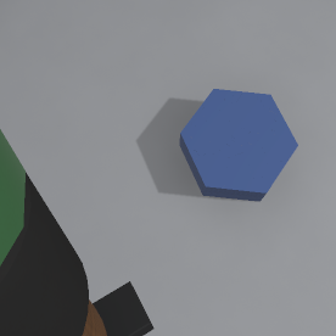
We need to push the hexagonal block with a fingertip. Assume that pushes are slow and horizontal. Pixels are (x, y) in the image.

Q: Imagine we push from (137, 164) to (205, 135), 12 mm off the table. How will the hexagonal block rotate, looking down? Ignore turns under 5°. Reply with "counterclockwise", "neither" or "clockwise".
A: clockwise
